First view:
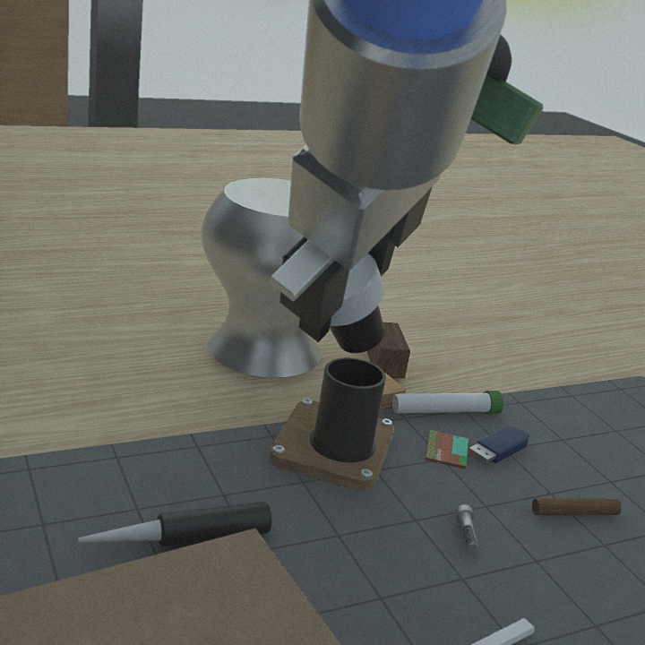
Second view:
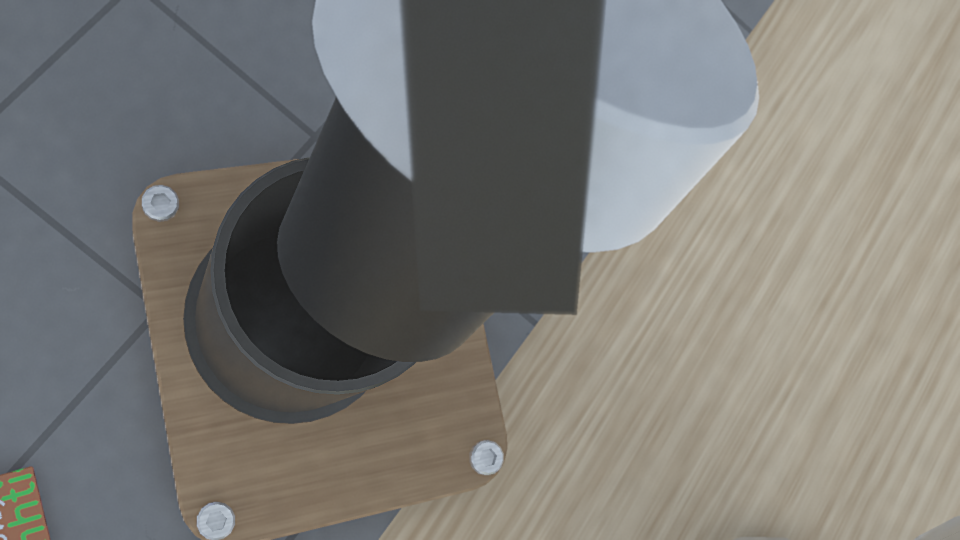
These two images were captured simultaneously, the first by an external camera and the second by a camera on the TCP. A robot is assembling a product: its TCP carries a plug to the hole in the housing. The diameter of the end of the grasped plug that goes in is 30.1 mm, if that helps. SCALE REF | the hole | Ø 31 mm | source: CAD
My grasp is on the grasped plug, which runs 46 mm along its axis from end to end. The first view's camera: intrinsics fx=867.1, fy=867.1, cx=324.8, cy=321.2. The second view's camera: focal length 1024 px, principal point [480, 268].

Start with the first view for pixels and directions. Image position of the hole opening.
[355, 372]
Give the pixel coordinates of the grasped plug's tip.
[361, 334]
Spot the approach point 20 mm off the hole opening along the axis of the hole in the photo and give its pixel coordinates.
[361, 340]
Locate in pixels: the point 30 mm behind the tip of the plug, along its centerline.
[345, 297]
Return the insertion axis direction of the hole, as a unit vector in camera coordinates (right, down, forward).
[-0.14, 0.89, 0.43]
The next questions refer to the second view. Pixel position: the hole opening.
[336, 271]
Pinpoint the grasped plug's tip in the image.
[381, 270]
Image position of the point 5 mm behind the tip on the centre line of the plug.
[399, 245]
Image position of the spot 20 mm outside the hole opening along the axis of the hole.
[364, 242]
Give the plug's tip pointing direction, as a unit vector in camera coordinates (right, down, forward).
[-0.48, 0.61, 0.63]
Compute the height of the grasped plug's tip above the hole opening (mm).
21.3 mm
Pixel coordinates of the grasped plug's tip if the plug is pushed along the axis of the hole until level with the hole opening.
[349, 298]
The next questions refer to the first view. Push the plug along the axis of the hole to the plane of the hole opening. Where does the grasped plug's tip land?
[355, 368]
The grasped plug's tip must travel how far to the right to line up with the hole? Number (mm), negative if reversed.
+0.5
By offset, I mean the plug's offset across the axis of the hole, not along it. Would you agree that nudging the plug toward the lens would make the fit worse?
No
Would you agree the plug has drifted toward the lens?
No
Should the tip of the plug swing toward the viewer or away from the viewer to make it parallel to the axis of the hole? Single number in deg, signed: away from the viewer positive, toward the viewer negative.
-22.9
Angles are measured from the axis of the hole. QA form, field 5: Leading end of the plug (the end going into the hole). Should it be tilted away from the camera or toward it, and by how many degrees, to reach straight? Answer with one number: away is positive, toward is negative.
-22.9°
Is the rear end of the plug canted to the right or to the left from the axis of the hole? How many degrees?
left, 22.5°
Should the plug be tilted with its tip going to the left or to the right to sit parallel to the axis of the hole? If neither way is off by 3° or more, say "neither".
left
